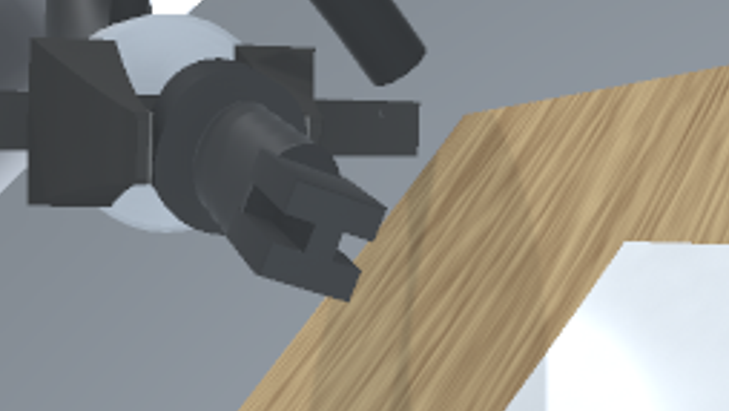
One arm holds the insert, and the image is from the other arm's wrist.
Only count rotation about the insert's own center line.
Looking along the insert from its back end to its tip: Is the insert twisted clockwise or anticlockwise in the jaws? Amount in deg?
Anticlockwise, 19°

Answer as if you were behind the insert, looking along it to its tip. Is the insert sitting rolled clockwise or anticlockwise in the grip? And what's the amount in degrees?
Anticlockwise, 19°

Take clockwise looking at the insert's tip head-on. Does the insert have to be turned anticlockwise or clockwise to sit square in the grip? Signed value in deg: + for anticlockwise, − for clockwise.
19

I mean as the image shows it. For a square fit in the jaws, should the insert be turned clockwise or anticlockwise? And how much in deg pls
Anticlockwise, 19°
